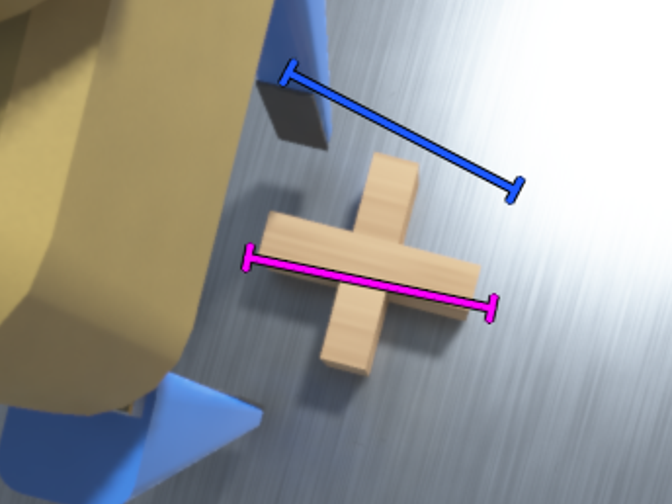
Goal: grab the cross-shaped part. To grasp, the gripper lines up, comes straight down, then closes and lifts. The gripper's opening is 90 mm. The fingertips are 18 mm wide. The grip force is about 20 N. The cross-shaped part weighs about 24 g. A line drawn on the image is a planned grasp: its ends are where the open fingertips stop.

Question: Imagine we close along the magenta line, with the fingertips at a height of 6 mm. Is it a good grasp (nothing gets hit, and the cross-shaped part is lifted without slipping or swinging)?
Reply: Yes
